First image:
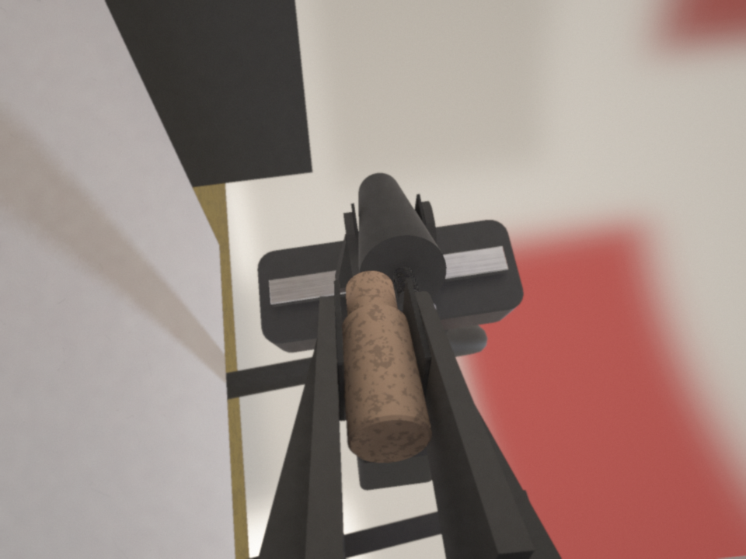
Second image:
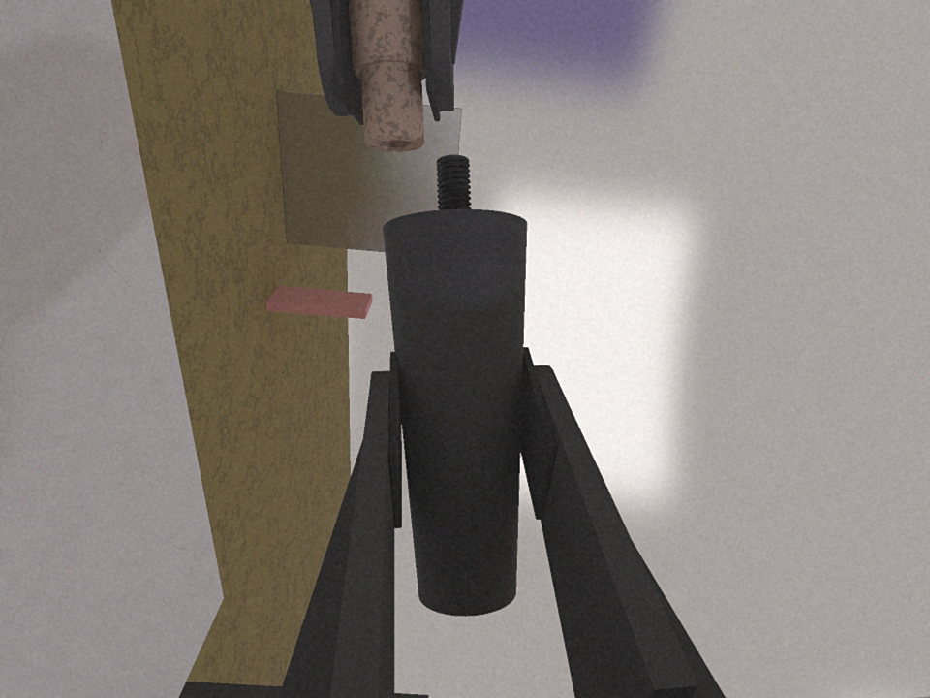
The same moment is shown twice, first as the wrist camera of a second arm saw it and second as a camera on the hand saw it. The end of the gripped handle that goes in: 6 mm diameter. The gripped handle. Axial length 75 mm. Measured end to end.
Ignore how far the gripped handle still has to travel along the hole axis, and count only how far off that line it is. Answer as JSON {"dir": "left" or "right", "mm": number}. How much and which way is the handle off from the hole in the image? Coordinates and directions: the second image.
{"dir": "right", "mm": 10.4}
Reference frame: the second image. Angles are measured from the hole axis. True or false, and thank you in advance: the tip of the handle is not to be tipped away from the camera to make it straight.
True
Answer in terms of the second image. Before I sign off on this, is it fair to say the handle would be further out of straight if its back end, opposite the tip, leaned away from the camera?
No
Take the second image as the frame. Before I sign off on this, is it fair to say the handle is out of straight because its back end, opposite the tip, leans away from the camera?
No
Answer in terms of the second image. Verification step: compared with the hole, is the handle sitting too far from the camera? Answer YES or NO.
NO
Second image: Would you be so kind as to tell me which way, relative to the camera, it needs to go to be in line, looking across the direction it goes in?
Away from the camera
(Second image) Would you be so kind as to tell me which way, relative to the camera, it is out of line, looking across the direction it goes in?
Toward the camera
